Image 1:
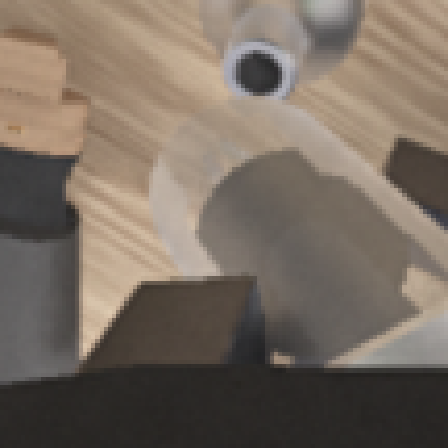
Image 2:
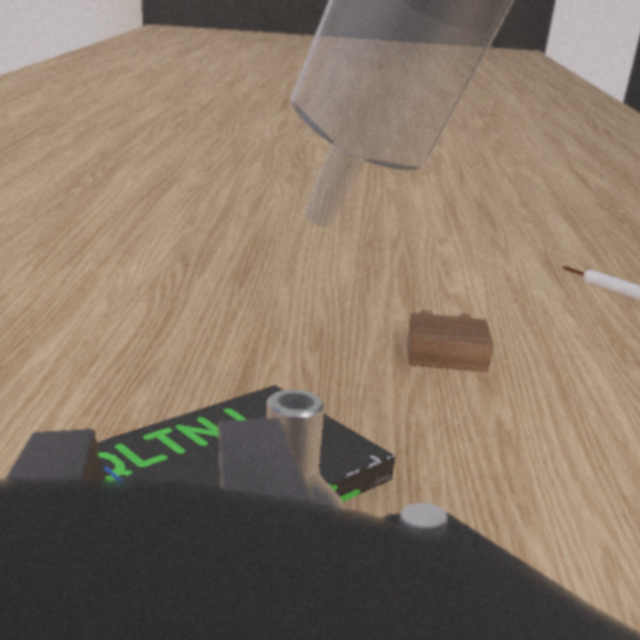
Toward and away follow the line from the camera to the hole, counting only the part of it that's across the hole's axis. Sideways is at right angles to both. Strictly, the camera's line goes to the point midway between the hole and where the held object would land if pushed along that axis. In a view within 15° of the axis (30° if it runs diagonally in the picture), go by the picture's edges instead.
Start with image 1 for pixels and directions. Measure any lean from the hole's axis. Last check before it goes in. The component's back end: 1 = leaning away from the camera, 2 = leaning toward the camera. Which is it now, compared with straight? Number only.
2
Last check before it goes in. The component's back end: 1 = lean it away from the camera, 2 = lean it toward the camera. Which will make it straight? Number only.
1
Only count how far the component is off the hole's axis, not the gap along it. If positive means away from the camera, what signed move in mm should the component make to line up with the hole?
+1.6 mm
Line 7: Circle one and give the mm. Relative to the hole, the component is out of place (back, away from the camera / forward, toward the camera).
Forward, toward the camera, 1.6 mm
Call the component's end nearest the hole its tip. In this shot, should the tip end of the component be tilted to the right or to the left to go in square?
It should be tilted to the right.
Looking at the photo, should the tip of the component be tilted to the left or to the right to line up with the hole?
To the right.
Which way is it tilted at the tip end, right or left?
left
